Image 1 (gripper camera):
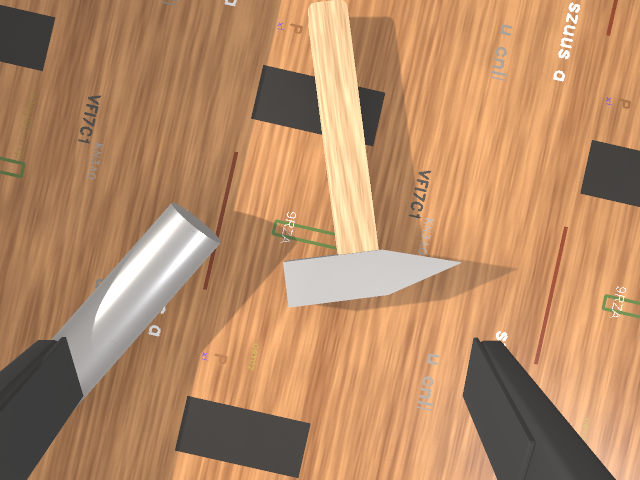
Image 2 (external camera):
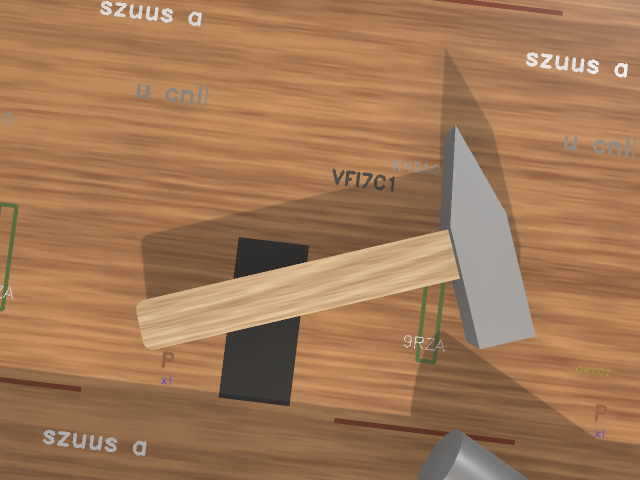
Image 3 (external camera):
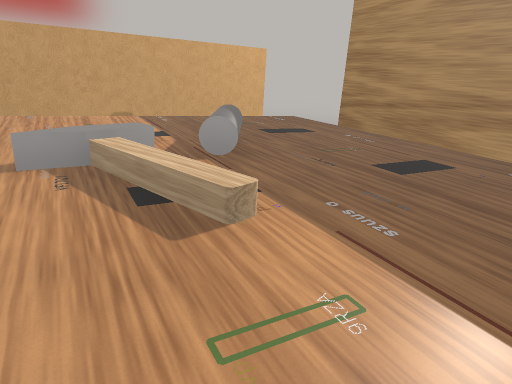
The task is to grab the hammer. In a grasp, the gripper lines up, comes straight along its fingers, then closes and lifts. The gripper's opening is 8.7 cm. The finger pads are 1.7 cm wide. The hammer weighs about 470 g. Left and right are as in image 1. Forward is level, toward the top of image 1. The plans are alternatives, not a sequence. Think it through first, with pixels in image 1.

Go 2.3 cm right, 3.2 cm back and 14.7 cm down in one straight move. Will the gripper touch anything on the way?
Path of the gripper's tip: (272, 367) to (340, 348)
Height above the table: 17.6 cm to 2.9 cm
Nothing is in the way.
Answer: No.

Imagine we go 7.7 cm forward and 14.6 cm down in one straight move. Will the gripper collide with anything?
Path of the gripper's tip: (272, 367) to (298, 156)
Height above the table: 17.6 cm to 3.0 cm
Nothing is in the way.
Answer: No.
